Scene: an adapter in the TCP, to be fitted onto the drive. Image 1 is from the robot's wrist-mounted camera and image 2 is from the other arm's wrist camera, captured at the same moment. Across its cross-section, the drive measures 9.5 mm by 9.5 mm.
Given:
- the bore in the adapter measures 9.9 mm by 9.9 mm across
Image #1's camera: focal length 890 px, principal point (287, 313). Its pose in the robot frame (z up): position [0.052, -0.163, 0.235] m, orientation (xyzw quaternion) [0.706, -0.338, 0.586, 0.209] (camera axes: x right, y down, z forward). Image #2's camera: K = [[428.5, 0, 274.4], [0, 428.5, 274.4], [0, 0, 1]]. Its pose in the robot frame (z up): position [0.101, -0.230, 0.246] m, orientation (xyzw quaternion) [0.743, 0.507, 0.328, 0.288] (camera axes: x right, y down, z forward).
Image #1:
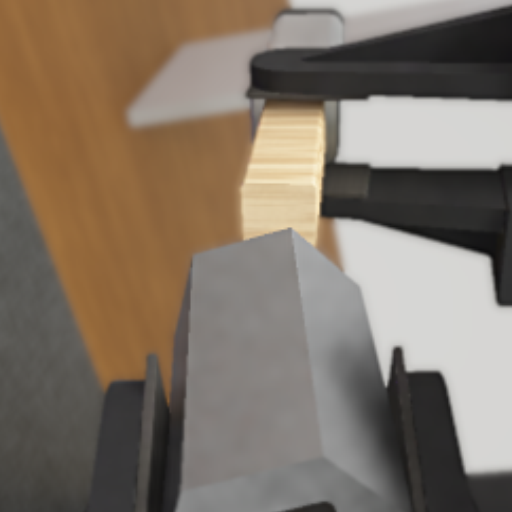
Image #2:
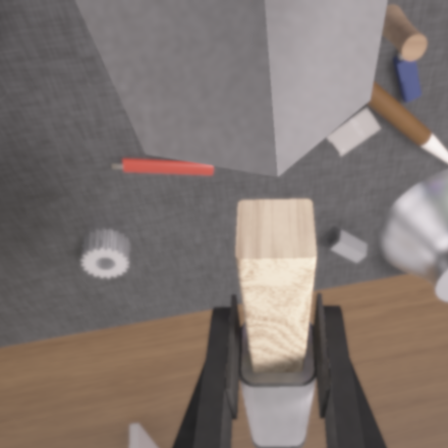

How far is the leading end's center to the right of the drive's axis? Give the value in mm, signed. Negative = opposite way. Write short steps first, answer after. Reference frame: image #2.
Leading end at (245, 86), drive at (275, 227)
Gap along the axis ≈ 18.6 mm
Pushed straight on, it lands at (255, 227)
Its miss has a component of 20.1 px to the left
Scale that way ≈ 8.16 px/mm
Offset = 20.1 / 8.16 = 2.5 mm
Answer: -2.5

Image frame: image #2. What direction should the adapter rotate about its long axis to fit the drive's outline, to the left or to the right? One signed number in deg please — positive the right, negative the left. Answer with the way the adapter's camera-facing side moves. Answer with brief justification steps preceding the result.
Across its leading end, its midline runs from (138, 110) to (347, 62)
Matched to the drive, that would run from (138, 92) to (353, 80)
So it's rolled about 14° to the right
Answer: -14

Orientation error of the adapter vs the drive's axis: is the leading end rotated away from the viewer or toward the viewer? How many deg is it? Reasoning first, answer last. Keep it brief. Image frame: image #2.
If it were straight, the adapter would be seen about 58° from end-on
It's seen about 51° from end-on
Its back end leans 58 - 51 = 7° toward the viewer, so its leading end points away from the viewer
Answer: 7° away
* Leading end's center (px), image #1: (266, 309)
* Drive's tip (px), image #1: (278, 218)
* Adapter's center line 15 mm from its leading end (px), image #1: (273, 394)
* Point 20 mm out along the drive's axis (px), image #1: (265, 296)
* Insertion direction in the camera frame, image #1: [0.07, -0.52, 0.85]
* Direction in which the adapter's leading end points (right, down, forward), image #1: [-0.06, -0.56, 0.83]
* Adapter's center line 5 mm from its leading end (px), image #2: (237, 30)
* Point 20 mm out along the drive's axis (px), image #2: (273, 71)
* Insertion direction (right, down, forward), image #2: [0.01, 0.57, 0.82]
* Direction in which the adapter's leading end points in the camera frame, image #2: [0.05, 0.46, 0.89]
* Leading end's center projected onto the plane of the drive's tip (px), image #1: (278, 235)
